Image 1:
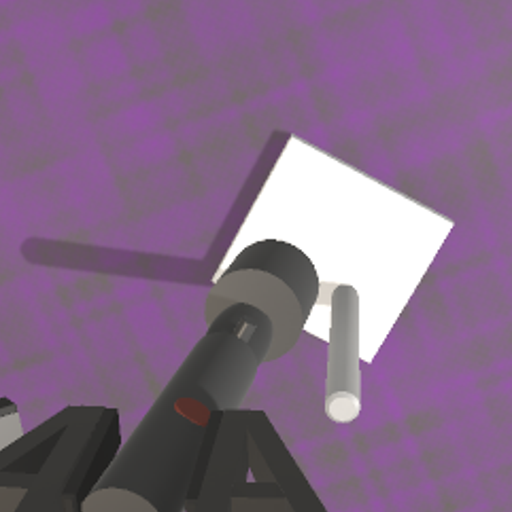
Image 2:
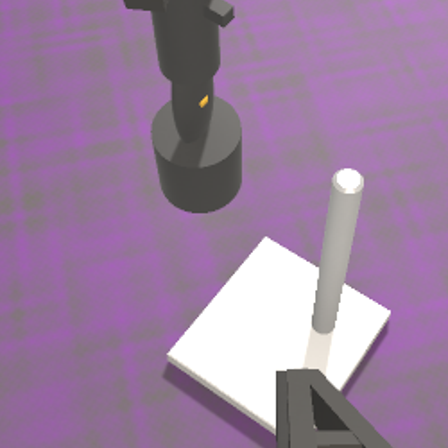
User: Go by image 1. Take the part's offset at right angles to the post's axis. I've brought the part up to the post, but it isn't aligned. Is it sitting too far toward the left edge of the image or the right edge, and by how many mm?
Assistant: The left edge, 14.3 mm
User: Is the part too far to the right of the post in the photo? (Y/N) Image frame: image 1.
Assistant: N
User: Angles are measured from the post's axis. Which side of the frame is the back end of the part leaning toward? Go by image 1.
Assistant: Left
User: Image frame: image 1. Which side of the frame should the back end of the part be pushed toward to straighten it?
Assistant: Right
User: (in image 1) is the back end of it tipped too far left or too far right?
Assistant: left
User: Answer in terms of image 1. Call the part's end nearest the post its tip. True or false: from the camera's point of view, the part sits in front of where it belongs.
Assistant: True
